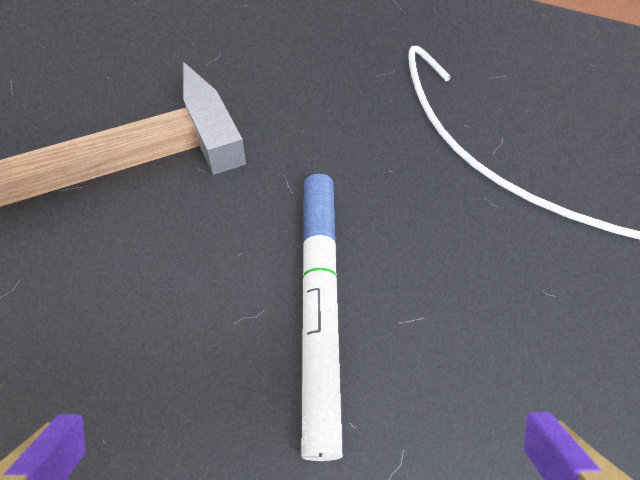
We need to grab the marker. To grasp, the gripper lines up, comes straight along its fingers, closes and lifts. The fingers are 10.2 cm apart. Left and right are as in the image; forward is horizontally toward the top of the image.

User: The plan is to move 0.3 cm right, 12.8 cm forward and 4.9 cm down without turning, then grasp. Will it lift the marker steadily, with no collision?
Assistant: No

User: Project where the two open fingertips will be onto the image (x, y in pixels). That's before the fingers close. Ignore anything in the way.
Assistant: (204, 164) and (429, 166)

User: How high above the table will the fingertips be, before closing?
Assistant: 4.9 cm

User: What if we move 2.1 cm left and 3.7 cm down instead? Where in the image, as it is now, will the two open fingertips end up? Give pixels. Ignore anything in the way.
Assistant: (56, 464) and (407, 462)
